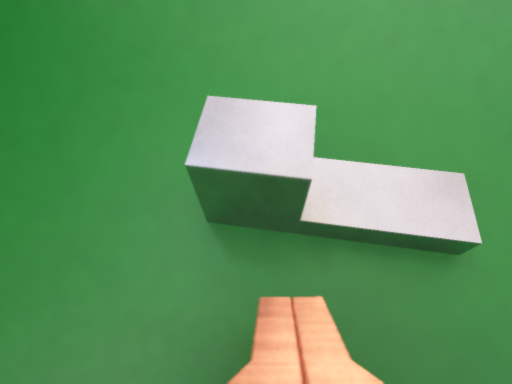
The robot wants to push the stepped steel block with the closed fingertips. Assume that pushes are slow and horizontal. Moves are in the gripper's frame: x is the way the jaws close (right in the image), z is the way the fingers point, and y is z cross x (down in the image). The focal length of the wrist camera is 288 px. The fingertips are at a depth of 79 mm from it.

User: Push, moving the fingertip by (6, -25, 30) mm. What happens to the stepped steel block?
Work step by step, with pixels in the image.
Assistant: The push goes from (290, 327) to (299, 201).
In the image, it goes mostly up.
The center of mass is at (301, 182).
The push's line passes through the center of mass.
Pushing up, through the center of mass, slides it with almost no turn.
Answer: It slides along with almost no turn.
